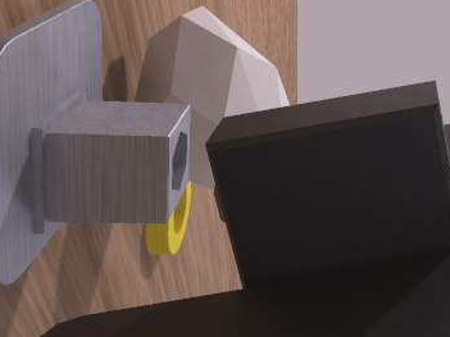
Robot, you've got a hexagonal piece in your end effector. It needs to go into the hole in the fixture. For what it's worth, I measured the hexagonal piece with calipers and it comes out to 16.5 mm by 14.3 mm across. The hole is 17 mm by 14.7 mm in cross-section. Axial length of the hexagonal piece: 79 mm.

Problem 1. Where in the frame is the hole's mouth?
[179, 160]
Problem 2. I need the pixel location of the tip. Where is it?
[224, 192]
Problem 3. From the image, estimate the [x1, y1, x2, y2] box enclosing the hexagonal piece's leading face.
[214, 167, 233, 218]
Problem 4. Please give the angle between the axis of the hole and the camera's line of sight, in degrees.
77
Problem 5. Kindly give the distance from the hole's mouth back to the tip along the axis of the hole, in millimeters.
13.3
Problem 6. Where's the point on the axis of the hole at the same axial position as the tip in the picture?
[230, 162]
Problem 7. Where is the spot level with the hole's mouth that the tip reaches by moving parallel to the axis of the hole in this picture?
[171, 191]
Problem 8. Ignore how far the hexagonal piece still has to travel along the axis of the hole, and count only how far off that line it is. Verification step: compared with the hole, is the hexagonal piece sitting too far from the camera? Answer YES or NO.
NO
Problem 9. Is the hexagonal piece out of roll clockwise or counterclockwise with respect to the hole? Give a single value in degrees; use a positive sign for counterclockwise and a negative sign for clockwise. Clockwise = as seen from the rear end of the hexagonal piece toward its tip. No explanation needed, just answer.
1
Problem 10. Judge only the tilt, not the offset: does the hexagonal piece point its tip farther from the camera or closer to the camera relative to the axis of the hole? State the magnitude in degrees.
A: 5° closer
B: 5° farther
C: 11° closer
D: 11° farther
D
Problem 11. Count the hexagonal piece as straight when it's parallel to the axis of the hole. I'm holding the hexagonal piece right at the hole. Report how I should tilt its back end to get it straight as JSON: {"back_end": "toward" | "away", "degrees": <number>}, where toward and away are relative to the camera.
{"back_end": "away", "degrees": 11}
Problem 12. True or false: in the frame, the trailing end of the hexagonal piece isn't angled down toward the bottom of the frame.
True
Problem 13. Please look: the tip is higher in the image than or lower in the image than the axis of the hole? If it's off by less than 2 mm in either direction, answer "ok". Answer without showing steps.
lower
